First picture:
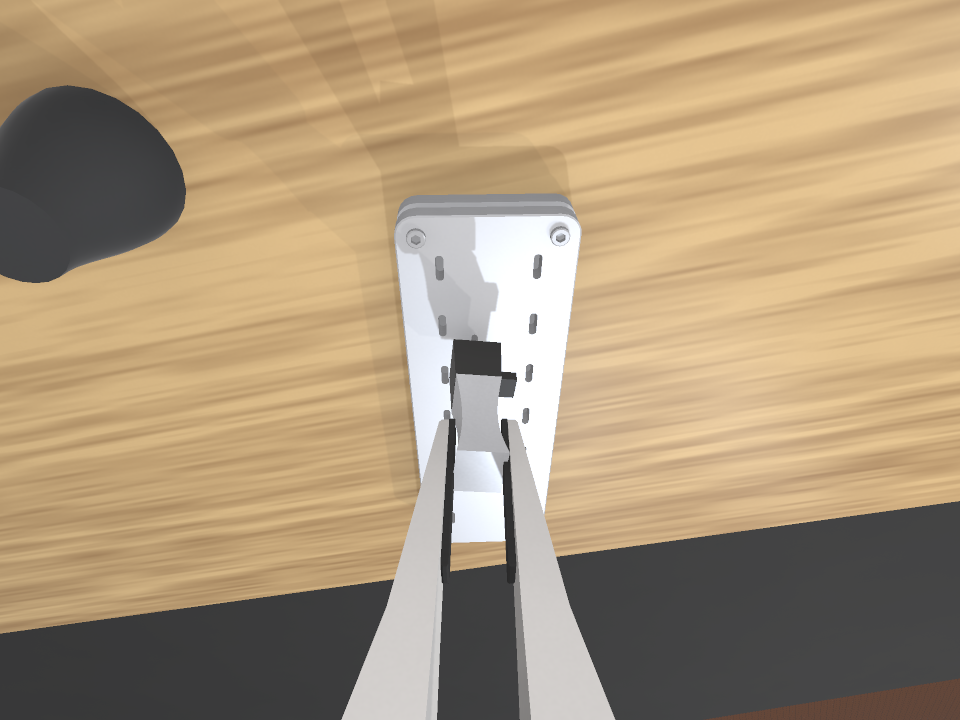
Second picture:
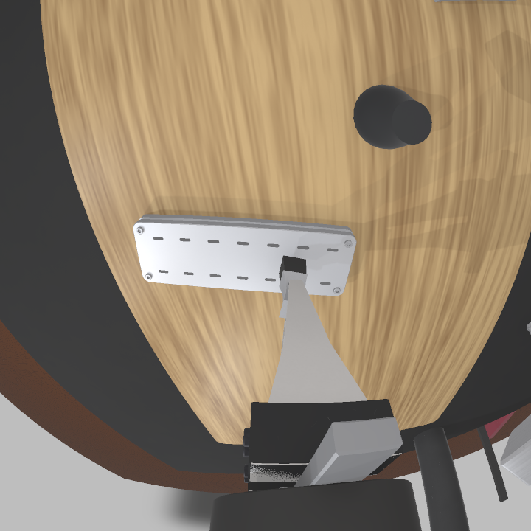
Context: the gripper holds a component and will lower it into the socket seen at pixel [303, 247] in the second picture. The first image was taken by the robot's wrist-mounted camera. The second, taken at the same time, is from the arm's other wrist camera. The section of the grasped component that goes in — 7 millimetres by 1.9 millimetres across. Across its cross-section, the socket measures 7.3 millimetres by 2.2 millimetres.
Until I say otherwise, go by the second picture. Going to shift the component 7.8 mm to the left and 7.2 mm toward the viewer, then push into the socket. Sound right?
Not yet. That move goes the wrong way. Roll the component 7 degrees anticlockwise, as seen from its tail end. Move the component 7.8 mm to the right and 7.2 mm toward the viewer. Then push it straight in.
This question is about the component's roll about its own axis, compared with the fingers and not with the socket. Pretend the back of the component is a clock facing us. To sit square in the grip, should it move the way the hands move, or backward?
It should move backward, 7°.
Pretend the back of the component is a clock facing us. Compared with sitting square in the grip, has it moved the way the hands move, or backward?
It has moved the way the hands move, 7°.
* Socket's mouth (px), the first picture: (442, 325)
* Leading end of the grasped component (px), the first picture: (473, 342)
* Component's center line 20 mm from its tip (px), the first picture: (475, 389)
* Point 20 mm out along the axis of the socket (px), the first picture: (441, 372)
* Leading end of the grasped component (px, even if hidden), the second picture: (291, 259)
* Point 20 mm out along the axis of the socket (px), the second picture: (305, 265)
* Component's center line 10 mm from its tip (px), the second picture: (292, 268)
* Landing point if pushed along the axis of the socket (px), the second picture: (291, 259)
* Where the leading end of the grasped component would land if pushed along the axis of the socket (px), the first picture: (473, 342)
